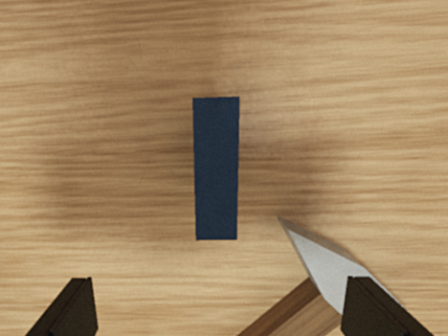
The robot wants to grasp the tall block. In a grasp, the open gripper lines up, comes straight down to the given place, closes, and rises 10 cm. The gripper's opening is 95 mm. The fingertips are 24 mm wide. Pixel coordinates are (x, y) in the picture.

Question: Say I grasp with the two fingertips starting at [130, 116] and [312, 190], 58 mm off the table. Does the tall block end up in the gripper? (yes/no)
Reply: yes
